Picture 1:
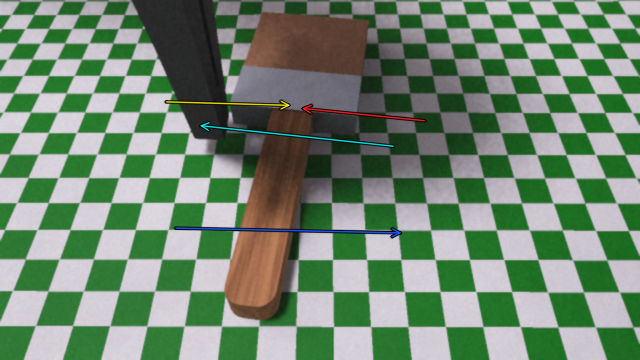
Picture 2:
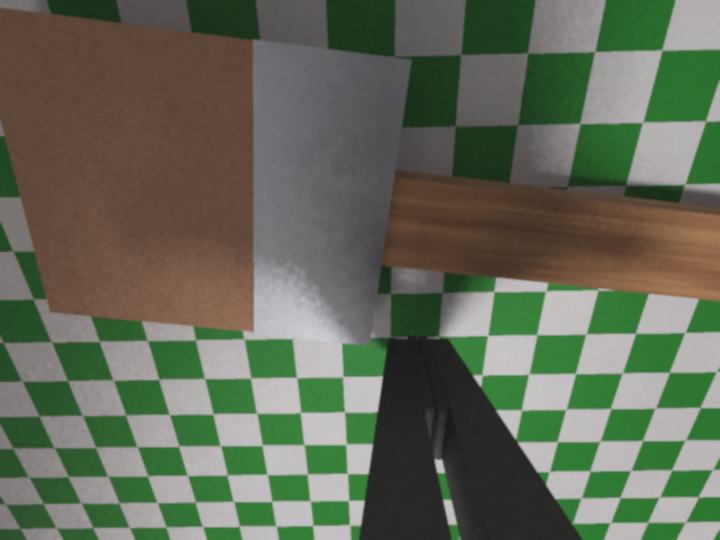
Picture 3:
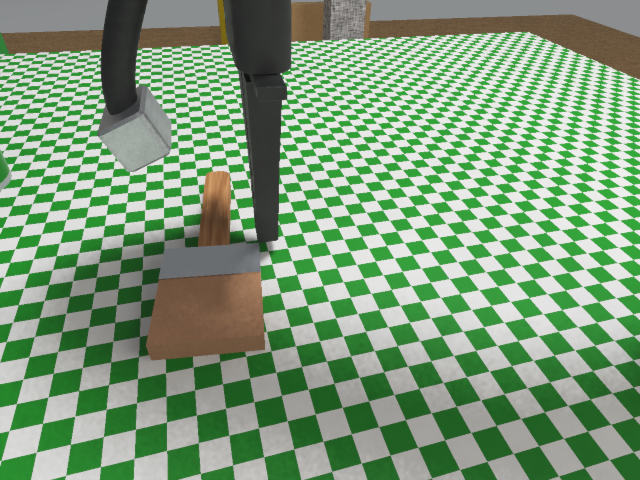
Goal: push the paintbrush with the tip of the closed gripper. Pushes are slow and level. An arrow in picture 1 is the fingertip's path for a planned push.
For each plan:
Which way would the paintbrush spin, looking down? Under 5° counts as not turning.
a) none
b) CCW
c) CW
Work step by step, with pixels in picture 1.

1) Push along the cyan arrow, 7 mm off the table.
Center of mass: (295, 108)
Path: (393, 146) to (201, 125)
Looking along the push, its line passes 18 mm left of the center of mass.
Pushing on the left turns it clockwise.
Answer: c
